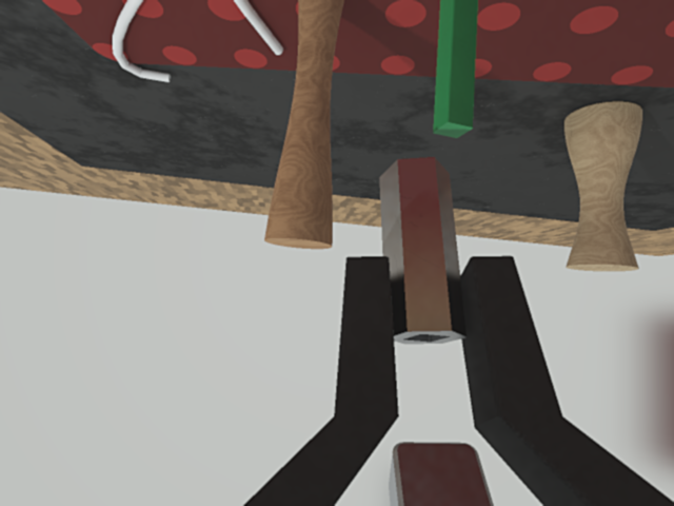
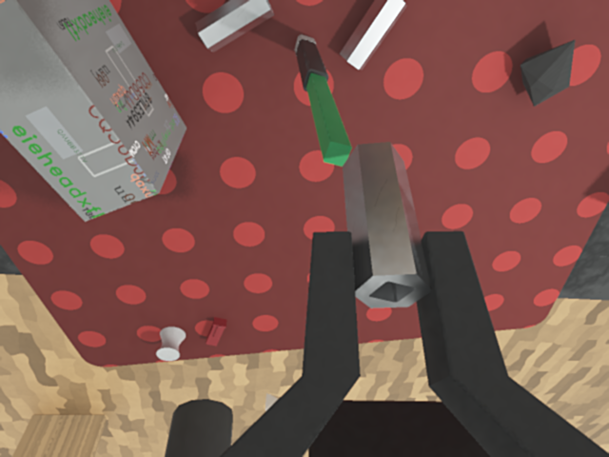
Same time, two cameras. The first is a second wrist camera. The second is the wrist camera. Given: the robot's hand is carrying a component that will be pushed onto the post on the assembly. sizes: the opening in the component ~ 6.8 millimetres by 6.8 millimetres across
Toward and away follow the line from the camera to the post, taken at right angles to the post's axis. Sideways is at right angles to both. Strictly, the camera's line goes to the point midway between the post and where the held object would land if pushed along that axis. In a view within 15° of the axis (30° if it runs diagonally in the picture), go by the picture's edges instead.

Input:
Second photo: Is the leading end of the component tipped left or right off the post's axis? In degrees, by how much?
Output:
10° right
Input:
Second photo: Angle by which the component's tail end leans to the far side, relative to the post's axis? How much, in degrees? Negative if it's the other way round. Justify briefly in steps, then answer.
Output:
Leading end at (372, 162)
30 mm back along its center line: (387, 264)
If it were straight, that would be at (406, 238)
The difference has a component of 22.4 px to the far side
At about 3.66 px/mm, that's 22.4 / 3.66 = 6.1 mm
Its tail end leans asin(6.1 / 30) = 12° that way, so its leading end points to the near side
Answer: 12
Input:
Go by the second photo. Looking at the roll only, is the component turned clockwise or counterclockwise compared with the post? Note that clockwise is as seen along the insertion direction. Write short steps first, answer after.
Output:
Across its leading end, its midline runs from (349, 154) to (395, 170)
Matched to the post, that would run from (348, 156) to (396, 168)
So it's rolled about 7° clockwise
Answer: clockwise
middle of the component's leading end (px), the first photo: (414, 174)
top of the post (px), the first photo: (452, 130)
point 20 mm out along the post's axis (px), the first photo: (447, 219)
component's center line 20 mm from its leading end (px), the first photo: (420, 258)
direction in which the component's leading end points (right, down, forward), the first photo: [0.00, -0.93, 0.37]
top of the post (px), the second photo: (337, 154)
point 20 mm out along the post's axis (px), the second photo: (349, 194)
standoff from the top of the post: 9.8 mm
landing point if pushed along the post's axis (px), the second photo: (365, 145)
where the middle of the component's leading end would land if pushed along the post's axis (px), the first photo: (416, 132)
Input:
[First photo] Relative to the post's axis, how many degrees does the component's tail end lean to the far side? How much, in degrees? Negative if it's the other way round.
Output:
-14
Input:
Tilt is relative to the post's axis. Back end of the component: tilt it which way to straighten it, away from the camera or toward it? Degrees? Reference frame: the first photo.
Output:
Away from the camera, 14°
